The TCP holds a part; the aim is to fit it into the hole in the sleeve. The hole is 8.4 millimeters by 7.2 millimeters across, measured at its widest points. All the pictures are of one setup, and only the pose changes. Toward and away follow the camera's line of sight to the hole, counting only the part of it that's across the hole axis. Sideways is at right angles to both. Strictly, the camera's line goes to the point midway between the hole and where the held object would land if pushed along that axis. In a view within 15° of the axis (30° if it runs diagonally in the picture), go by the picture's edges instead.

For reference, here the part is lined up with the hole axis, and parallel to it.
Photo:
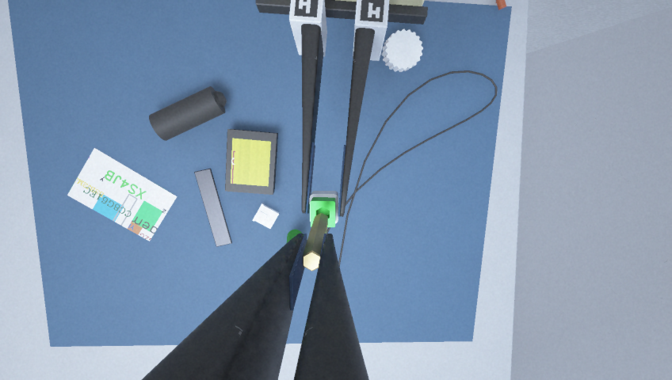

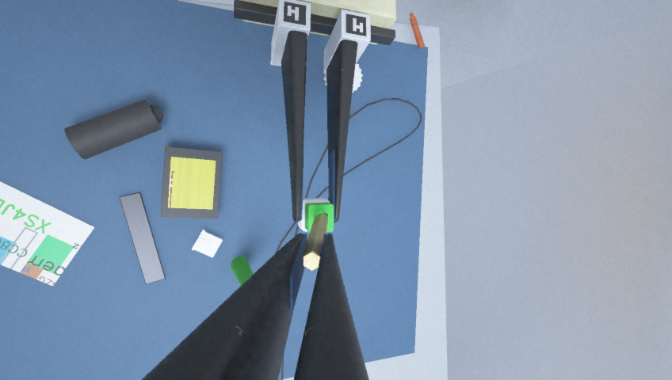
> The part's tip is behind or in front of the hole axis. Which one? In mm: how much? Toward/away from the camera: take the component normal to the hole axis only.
1.1 mm in front
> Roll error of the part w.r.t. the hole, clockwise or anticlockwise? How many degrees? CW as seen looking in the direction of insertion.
1° anticlockwise
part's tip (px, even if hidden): (321, 219)
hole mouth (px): (321, 218)

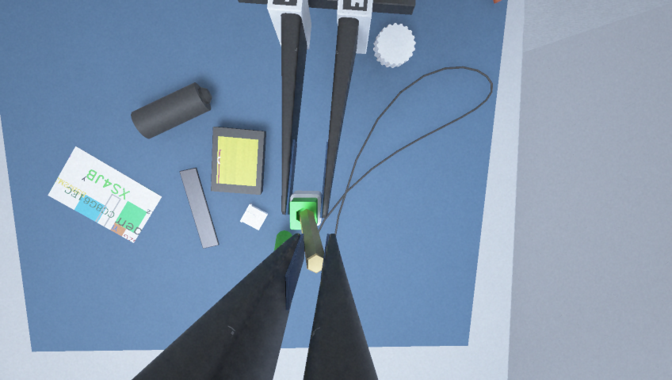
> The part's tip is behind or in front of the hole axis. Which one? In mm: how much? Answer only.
0.8 mm in front
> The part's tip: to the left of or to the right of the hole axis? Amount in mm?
1.6 mm right
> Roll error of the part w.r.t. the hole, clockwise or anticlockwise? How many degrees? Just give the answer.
0°
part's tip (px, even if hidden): (306, 215)
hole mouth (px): (303, 215)

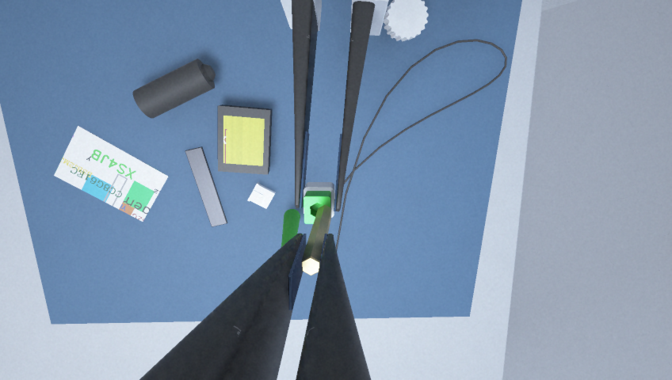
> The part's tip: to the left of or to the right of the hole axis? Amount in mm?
3.9 mm right
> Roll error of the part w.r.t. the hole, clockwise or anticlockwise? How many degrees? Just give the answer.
0°
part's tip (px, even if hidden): (325, 211)
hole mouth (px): (317, 210)

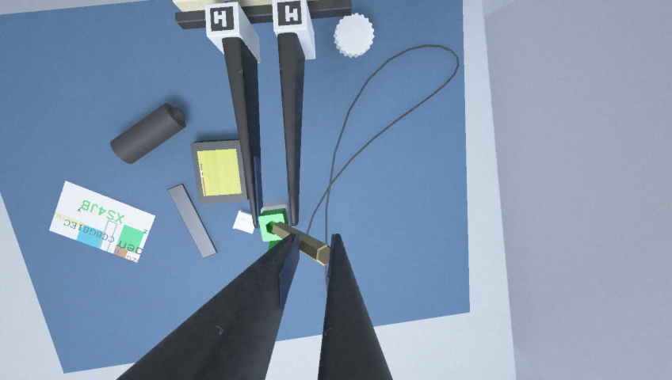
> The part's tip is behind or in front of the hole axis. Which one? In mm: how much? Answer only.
6.9 mm in front
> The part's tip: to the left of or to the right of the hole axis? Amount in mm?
2.9 mm right
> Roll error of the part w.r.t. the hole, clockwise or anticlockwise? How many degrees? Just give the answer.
20° clockwise
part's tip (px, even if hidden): (278, 228)
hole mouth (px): (272, 227)

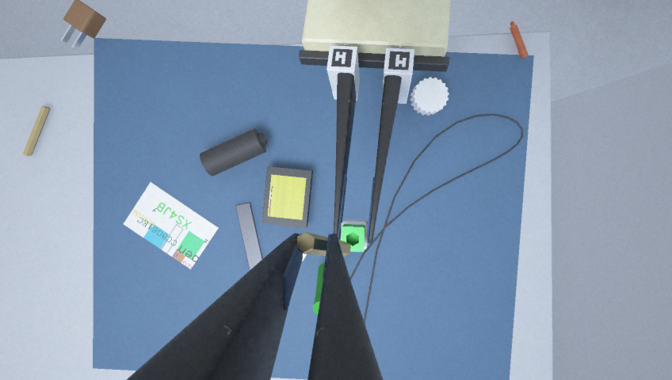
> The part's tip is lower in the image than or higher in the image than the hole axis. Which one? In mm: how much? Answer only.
0.7 mm higher
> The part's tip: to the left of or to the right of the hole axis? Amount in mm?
2.2 mm left
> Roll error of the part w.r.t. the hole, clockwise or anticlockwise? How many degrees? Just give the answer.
2° clockwise
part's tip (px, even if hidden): (344, 249)
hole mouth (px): (352, 239)

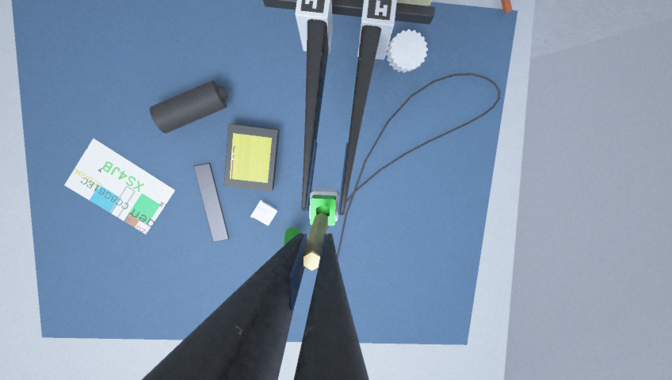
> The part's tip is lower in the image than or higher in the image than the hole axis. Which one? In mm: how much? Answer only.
1.6 mm lower
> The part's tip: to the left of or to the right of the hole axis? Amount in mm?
0.1 mm left
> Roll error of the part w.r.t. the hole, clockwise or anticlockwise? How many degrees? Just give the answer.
2° anticlockwise
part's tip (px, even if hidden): (321, 219)
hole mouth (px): (322, 212)

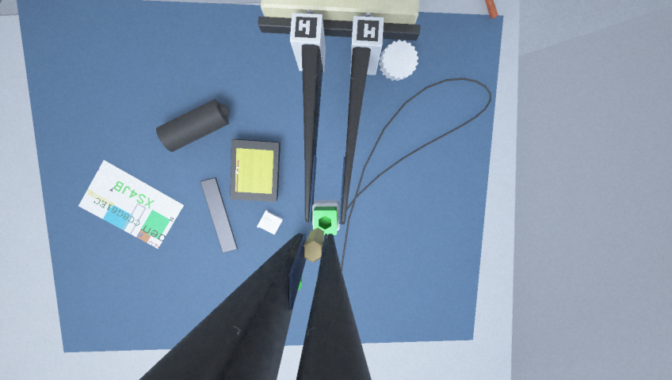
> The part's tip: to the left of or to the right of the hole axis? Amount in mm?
2.5 mm left
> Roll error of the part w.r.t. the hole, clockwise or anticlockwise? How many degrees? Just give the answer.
1° clockwise
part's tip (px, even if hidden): (317, 234)
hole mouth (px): (325, 222)
